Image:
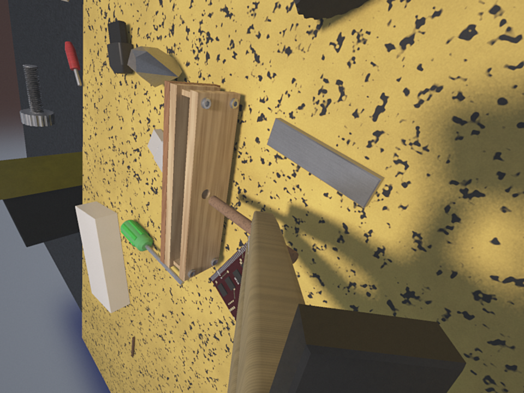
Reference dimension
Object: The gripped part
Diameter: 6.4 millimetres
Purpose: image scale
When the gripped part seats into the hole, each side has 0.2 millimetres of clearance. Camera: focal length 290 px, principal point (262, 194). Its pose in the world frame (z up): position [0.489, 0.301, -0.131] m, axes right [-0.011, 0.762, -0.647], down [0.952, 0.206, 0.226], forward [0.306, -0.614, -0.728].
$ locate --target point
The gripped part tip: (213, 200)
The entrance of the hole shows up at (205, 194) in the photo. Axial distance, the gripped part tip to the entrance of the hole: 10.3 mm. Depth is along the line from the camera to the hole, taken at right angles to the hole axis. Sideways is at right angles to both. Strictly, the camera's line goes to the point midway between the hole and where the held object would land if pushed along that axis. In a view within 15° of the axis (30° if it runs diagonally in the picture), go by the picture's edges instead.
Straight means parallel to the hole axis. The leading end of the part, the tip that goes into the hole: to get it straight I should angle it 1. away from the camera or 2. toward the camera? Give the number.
2
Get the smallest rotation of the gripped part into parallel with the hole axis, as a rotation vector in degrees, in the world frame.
[-10, 2, -5]
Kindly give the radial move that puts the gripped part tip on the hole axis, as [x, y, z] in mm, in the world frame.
[1.0, -0.2, -2.8]
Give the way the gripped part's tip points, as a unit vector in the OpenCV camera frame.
[-0.63, -0.36, 0.69]
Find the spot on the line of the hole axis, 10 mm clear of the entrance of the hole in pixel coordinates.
(216, 200)
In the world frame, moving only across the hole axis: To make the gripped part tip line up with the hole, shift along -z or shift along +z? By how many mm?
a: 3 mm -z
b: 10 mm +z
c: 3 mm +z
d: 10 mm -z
a
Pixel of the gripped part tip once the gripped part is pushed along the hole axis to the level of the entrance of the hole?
(202, 193)
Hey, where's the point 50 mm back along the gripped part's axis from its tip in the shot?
(265, 238)
